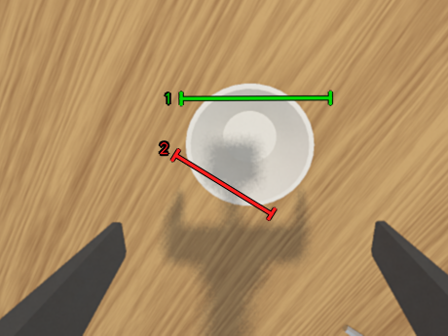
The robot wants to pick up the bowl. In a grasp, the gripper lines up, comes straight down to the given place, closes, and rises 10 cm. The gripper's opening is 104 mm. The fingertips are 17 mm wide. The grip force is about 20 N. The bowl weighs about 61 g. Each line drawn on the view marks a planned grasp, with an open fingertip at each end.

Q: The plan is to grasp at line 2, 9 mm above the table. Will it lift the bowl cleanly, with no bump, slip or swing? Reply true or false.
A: false
